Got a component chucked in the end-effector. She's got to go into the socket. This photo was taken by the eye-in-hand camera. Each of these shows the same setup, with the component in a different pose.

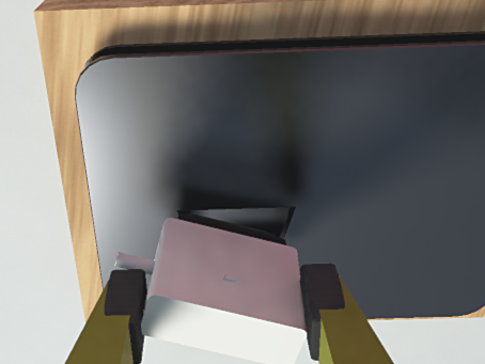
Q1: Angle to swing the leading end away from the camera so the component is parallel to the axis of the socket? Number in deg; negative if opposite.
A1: 1
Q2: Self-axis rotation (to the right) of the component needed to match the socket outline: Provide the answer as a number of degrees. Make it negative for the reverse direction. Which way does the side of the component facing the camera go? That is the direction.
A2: -16

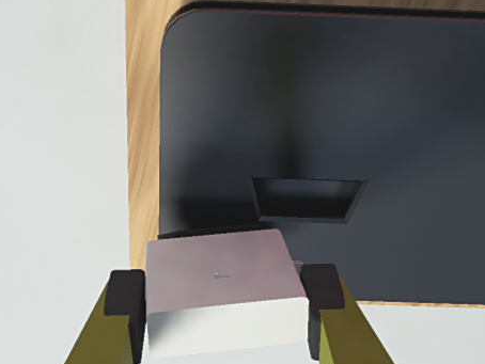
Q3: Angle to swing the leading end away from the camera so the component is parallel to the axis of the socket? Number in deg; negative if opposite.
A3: -4
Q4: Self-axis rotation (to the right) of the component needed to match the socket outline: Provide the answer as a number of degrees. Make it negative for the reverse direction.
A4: 5

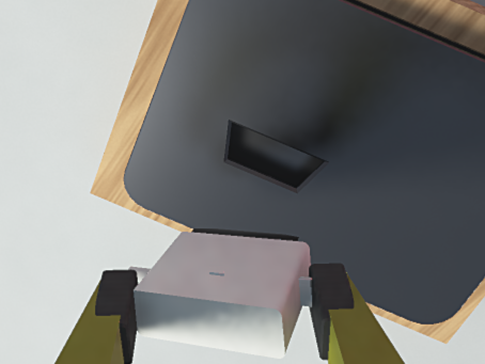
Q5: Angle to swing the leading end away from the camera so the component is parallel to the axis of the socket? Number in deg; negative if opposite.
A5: -3
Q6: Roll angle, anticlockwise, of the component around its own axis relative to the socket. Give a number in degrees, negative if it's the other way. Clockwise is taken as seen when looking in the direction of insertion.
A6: 29

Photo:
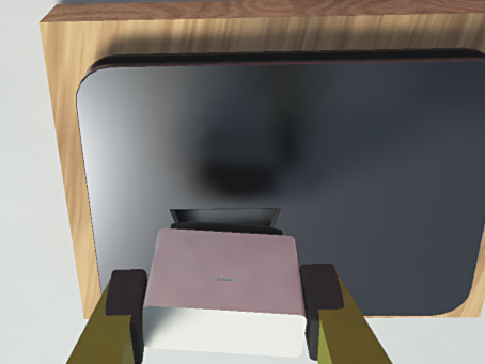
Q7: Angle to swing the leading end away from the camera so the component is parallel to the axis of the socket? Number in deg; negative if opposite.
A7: 0
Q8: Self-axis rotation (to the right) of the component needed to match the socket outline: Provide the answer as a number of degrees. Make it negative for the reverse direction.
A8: -4

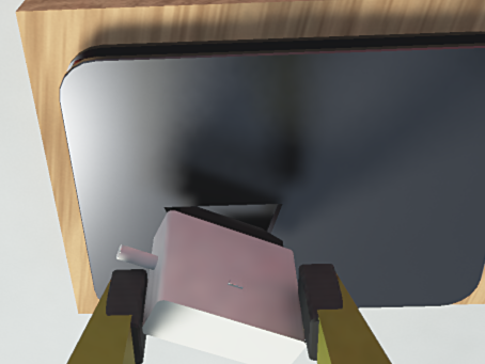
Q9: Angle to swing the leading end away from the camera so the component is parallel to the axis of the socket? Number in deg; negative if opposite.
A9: 3
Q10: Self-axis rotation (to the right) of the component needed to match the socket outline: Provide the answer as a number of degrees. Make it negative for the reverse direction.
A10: -26

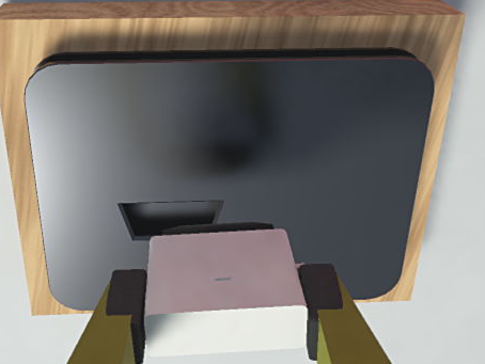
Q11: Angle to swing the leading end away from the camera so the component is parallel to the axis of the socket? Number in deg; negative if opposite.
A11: 0
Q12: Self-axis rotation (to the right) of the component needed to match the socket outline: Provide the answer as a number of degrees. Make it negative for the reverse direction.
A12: 3

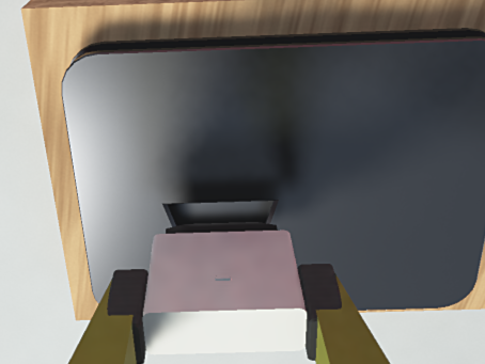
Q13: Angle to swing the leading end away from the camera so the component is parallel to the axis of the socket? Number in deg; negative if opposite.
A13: 0
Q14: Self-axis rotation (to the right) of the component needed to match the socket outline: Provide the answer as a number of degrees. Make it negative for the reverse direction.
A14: 0

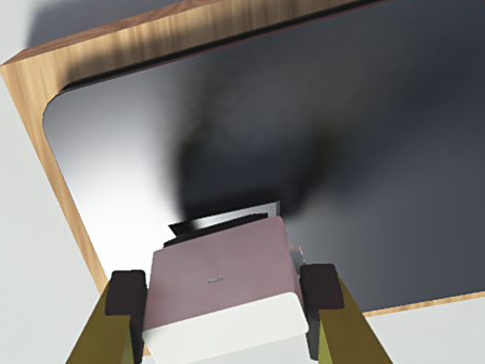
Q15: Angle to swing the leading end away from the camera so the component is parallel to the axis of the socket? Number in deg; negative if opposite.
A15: 3
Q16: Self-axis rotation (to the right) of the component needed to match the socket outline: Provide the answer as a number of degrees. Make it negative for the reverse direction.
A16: 2
